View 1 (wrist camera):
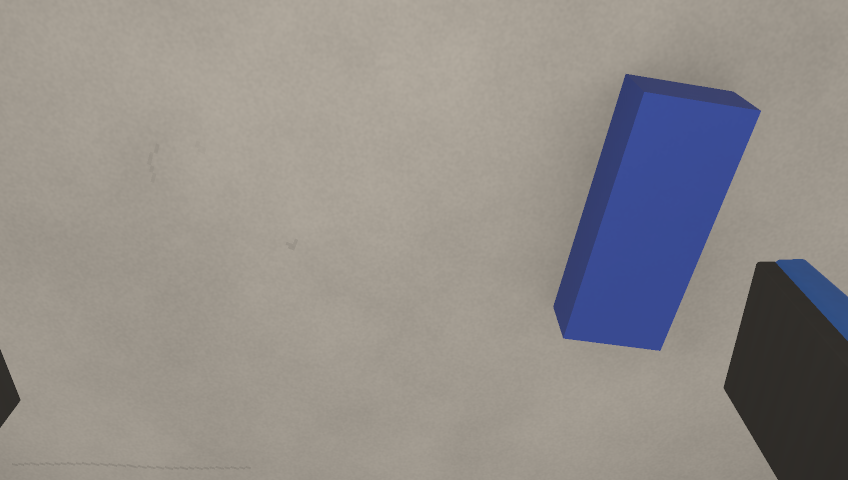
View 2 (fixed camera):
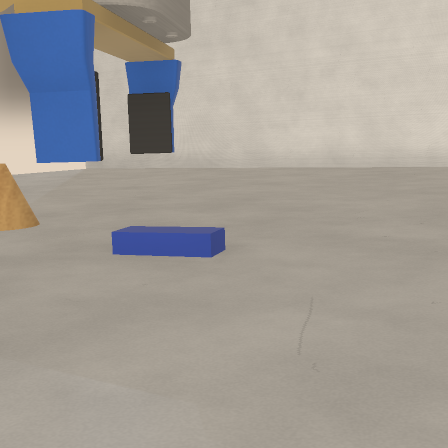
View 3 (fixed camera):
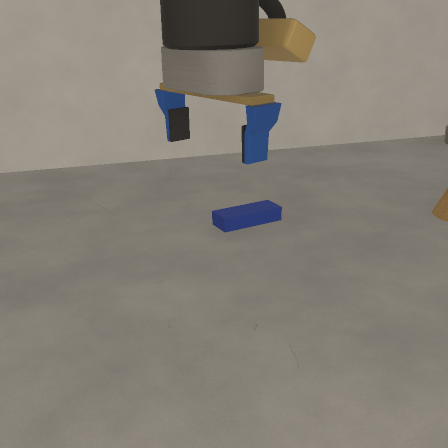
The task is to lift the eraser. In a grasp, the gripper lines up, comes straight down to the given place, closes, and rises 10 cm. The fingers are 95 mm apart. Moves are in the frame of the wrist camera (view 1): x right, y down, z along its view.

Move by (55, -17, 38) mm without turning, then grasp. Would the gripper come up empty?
No

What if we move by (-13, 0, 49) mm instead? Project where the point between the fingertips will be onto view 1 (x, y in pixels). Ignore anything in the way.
(323, 299)

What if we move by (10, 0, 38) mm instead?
(438, 305)
